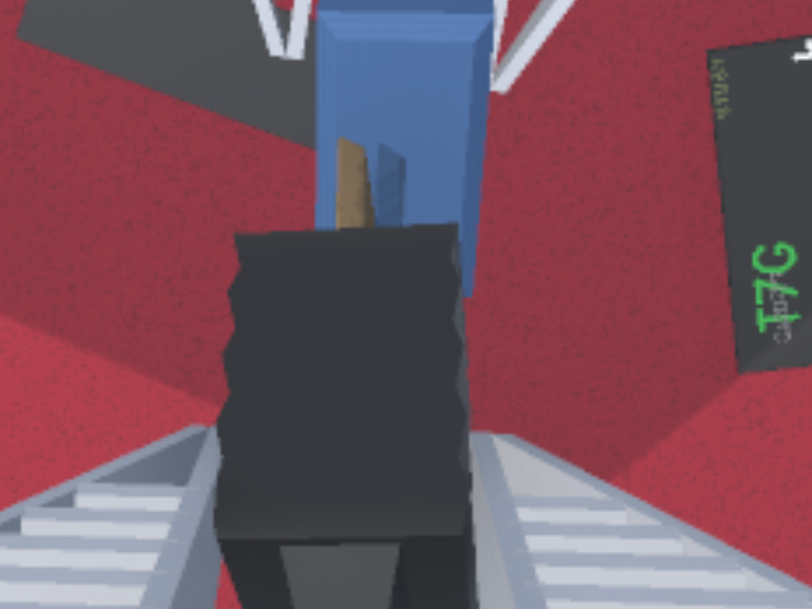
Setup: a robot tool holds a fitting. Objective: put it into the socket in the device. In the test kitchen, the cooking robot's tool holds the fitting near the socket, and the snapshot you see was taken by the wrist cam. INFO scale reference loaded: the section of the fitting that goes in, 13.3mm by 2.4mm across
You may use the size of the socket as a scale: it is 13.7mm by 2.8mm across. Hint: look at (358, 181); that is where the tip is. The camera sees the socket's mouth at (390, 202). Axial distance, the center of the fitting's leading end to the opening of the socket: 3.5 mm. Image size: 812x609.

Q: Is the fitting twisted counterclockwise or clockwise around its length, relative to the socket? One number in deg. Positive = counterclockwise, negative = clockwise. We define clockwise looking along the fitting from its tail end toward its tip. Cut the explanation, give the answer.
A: 7
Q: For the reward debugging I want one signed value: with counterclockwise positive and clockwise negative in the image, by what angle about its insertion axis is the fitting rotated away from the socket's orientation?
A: 7°
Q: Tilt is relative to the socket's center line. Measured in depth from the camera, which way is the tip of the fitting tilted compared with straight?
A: Toward the camera
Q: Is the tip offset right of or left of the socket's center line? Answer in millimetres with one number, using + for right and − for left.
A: -3.1
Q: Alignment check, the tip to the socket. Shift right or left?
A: Right
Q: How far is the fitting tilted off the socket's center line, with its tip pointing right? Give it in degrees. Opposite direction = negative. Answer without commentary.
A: 1
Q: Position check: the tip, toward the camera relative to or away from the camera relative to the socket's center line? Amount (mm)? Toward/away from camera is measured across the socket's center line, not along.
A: Toward, 4.8 mm
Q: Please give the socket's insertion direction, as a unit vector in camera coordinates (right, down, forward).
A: [0.06, -0.52, 0.85]
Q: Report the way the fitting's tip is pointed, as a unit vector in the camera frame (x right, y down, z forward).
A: [0.05, -0.73, 0.68]
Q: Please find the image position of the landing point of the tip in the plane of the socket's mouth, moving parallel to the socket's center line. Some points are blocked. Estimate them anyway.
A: (358, 161)
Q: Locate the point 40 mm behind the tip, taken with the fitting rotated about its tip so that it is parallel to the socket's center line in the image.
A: (354, 494)
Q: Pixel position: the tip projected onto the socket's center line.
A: (390, 222)
